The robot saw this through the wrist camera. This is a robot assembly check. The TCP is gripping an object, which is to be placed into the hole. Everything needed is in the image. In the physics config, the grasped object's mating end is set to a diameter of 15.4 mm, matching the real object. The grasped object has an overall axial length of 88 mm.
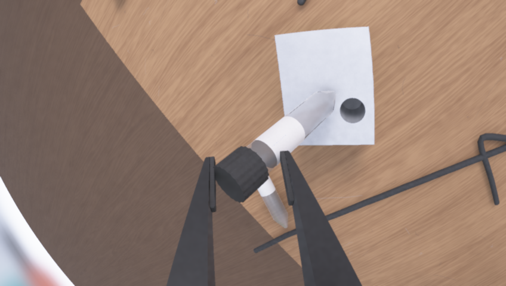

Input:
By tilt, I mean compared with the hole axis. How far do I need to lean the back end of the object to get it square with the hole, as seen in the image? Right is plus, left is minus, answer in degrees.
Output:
24°

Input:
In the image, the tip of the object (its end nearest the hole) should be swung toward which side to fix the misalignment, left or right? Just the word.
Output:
left

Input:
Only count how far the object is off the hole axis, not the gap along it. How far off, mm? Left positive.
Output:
12.8 mm

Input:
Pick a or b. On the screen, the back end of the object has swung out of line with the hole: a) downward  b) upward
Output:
a

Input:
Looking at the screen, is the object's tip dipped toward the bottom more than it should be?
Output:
No

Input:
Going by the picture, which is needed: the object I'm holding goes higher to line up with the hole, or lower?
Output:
lower
